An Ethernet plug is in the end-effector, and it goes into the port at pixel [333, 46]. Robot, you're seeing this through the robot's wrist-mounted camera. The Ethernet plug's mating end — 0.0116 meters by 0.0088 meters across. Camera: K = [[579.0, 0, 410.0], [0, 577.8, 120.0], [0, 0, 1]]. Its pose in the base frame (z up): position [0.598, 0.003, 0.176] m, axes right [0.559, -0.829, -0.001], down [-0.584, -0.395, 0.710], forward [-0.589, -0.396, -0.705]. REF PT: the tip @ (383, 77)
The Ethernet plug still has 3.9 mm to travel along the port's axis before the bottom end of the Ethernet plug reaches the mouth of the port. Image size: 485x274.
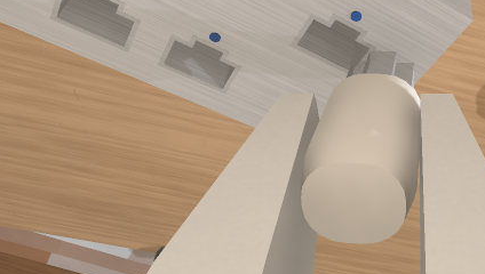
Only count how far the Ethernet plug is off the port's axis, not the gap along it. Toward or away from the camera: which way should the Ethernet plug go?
Toward the camera

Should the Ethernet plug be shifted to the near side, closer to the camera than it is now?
Yes

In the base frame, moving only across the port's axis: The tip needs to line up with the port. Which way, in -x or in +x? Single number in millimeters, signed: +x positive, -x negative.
-2

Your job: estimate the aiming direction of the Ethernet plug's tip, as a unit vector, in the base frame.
[-0.23, -0.22, -0.95]

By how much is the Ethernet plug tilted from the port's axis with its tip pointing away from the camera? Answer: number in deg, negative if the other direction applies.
18

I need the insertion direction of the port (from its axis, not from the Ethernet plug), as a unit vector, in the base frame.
[0.00, 0.00, -1.00]

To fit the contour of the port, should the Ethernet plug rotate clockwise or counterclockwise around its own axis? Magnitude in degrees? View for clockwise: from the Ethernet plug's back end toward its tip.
Clockwise, 34°

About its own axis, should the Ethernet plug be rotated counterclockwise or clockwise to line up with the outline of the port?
Clockwise

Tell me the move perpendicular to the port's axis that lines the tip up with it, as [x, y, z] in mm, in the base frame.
[-1.6, 10.3, 0.0]

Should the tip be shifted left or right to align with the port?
Left

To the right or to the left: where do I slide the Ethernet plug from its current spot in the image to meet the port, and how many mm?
To the left, 10 mm

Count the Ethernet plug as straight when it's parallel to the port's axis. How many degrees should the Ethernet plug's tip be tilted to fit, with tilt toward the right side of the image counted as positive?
-5°

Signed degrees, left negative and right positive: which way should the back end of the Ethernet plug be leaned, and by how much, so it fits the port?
+5°

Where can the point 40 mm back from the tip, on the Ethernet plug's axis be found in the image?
(355, 197)

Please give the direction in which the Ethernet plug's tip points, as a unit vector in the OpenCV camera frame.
[0.05, -0.45, 0.89]

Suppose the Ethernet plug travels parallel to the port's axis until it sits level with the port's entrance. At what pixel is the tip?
(384, 64)

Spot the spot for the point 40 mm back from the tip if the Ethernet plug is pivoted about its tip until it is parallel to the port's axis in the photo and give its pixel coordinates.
(373, 263)

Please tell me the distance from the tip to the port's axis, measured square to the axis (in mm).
10 mm
